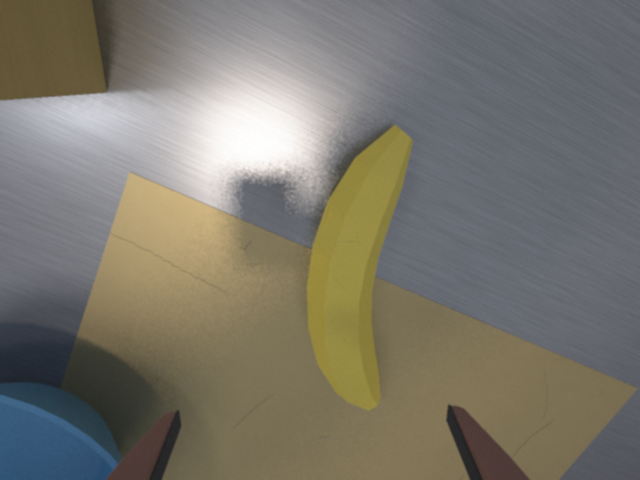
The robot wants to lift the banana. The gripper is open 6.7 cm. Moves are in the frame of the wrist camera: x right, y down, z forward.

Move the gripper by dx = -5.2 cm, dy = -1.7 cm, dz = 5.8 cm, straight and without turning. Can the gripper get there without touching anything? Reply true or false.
true

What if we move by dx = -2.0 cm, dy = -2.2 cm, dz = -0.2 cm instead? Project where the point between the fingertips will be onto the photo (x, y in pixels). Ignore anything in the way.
[232, 330]

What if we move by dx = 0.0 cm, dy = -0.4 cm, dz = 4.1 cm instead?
[315, 355]

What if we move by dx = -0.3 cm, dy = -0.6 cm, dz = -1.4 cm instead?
[299, 413]

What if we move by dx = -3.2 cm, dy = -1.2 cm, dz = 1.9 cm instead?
[205, 347]
